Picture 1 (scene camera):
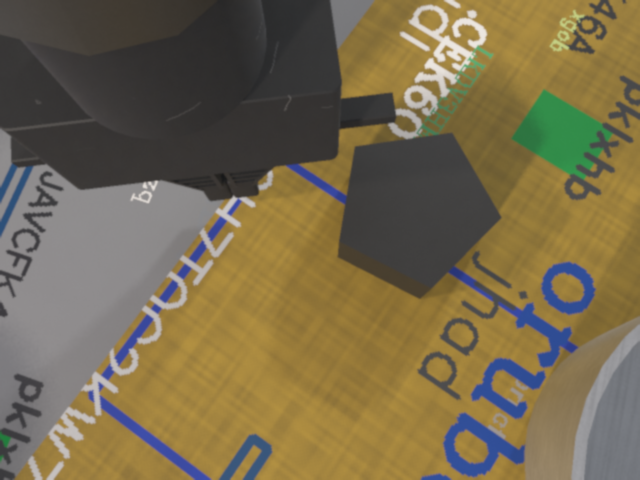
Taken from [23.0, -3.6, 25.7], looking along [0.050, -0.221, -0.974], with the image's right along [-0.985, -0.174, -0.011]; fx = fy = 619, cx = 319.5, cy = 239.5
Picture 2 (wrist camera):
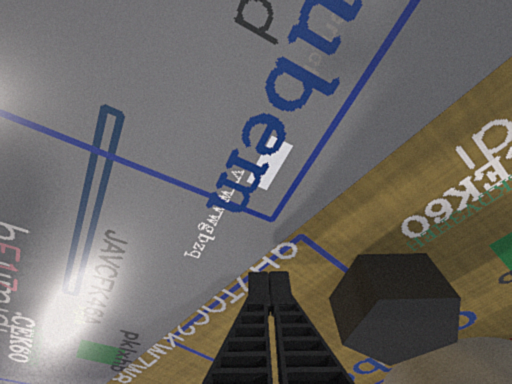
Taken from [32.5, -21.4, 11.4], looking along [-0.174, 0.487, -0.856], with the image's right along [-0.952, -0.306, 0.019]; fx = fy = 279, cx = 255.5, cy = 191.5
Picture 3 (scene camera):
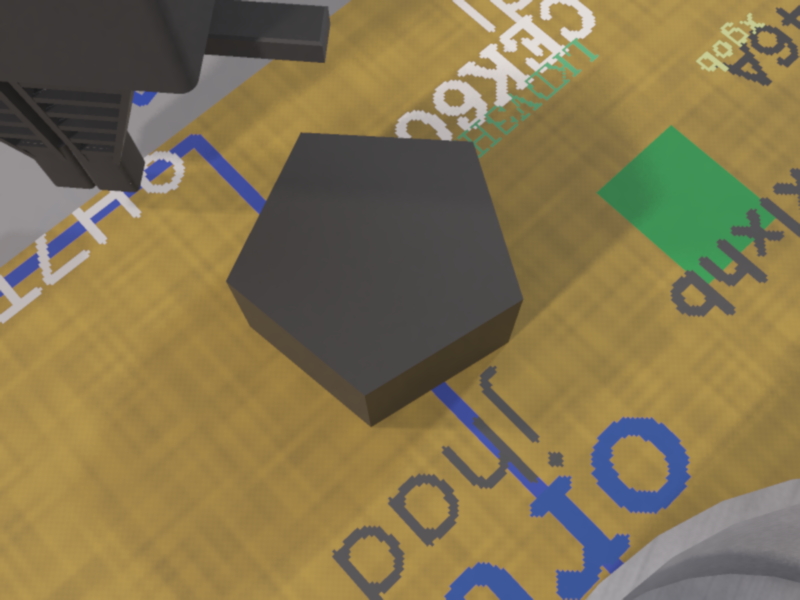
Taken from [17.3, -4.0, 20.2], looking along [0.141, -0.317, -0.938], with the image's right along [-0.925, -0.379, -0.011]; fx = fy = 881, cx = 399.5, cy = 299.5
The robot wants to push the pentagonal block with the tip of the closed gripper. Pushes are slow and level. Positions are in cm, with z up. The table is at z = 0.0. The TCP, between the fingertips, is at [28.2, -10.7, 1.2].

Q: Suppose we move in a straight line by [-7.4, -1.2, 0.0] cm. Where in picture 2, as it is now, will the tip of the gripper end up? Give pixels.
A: [401, 289]

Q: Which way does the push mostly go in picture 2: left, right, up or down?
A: right

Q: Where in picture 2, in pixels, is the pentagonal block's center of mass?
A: [392, 307]

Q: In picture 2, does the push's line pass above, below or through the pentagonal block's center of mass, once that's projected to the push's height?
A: Above it

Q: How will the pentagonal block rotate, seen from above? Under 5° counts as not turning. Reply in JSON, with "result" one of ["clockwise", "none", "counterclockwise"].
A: {"result": "clockwise"}
